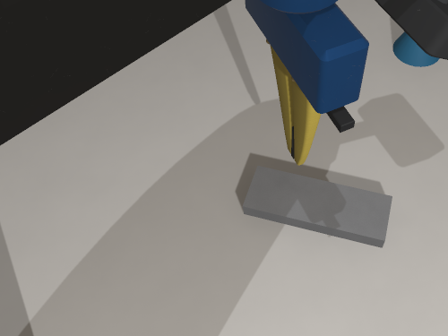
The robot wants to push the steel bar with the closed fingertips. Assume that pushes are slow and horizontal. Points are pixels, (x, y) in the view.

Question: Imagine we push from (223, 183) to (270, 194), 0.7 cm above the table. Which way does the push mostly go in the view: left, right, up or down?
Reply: right

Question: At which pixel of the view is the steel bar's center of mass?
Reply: (317, 205)

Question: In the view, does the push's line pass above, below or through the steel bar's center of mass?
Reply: Through it

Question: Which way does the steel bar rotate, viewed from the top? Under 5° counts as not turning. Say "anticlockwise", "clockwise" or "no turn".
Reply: no turn
